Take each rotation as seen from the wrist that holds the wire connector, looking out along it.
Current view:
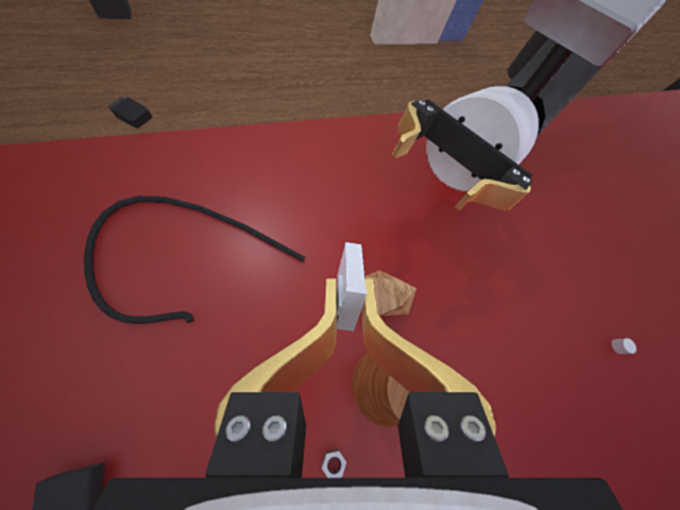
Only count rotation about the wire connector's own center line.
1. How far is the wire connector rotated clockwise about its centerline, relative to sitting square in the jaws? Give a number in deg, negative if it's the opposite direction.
11

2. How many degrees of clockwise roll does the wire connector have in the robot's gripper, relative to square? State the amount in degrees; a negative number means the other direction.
11
